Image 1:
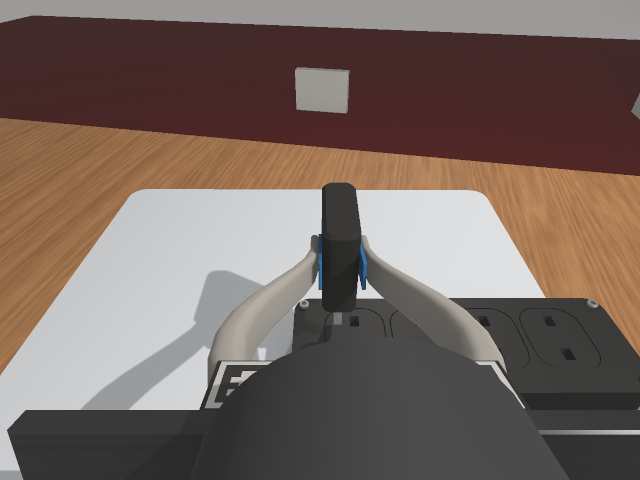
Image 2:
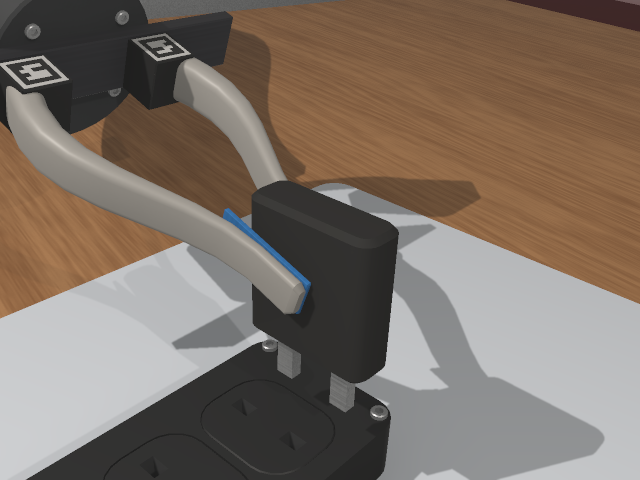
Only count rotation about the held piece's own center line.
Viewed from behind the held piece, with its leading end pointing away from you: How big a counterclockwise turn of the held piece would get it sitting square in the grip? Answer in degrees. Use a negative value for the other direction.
0

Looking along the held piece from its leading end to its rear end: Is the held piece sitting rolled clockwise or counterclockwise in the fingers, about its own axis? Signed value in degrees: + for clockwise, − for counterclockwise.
0

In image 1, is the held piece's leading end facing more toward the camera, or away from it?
away
